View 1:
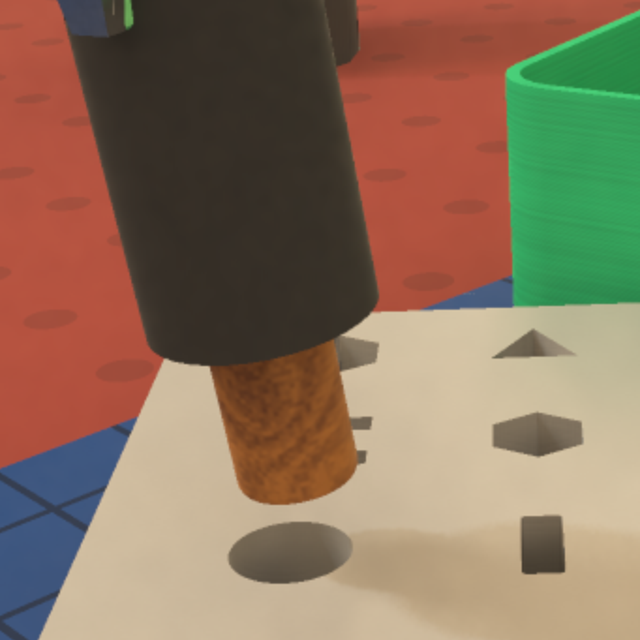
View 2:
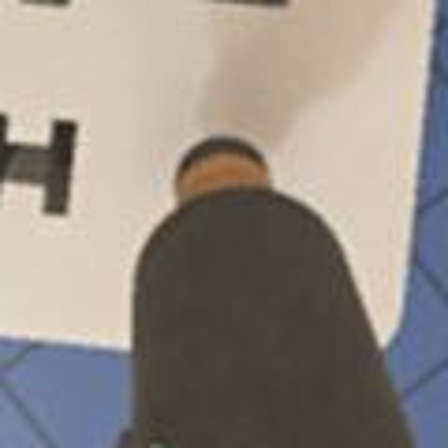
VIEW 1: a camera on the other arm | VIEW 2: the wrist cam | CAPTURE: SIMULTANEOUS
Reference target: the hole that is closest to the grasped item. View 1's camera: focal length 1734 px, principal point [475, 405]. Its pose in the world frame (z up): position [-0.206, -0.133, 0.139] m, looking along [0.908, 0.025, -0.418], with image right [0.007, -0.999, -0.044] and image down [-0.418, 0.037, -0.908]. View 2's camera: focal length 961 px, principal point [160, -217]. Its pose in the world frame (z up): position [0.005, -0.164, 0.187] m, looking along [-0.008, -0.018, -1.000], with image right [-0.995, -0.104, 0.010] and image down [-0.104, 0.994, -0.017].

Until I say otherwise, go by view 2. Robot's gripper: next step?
Swing the grasped item's back end 6° towards the camera, pivoting on its leading end. Shift the grasped item 2.0 mm away from the camera. Then guide it straight in.

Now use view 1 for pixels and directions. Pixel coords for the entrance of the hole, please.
[290, 551]

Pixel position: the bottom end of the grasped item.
[299, 475]

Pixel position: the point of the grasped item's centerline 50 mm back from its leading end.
[212, 88]

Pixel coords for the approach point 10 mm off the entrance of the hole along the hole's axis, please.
[283, 481]

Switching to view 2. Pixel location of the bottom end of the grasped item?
[225, 200]

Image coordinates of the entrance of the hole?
[222, 185]

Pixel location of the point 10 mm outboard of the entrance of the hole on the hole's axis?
[227, 211]

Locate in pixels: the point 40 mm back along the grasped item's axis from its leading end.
[259, 391]

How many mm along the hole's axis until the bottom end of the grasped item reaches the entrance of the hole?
10.5 mm

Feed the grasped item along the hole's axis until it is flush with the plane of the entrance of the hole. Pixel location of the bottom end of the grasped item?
[220, 173]

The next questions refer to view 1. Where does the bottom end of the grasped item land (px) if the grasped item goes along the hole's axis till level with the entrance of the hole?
[306, 548]
